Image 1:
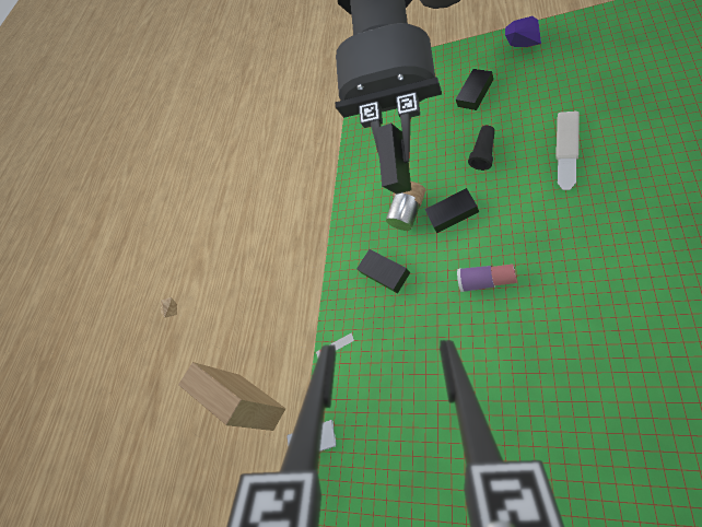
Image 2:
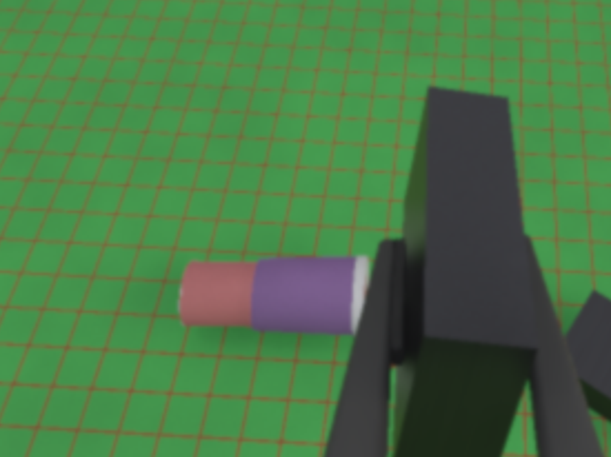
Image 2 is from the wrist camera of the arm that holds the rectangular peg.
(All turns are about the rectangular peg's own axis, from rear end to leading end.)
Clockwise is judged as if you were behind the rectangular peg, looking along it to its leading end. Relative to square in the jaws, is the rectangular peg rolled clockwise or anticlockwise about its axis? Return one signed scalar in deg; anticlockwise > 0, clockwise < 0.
-12

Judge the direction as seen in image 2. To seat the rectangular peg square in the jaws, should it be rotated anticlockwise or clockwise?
anticlockwise

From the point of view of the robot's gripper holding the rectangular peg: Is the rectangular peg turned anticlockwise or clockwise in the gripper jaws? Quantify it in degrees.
12 deg clockwise
